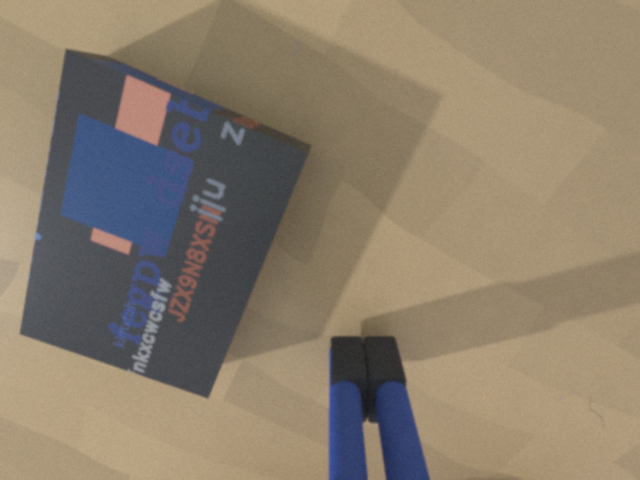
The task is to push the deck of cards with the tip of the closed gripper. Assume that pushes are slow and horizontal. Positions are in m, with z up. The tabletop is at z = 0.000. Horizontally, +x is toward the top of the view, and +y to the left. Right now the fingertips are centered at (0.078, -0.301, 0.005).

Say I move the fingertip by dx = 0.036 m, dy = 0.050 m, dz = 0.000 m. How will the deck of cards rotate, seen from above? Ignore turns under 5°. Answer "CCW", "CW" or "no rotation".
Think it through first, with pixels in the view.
The push goes from (362, 357) to (205, 257).
In the view, it goes mostly left.
The center of mass is at (161, 242). Projected to the push's height, it's at (166, 237).
The push's line passes through the center of mass.
Pushing left, through the center of mass, slides it with almost no turn.
Answer: no rotation

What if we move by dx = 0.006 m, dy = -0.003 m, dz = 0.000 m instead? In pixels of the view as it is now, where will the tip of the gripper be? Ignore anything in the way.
(372, 343)

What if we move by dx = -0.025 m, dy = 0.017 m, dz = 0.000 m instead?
(313, 412)
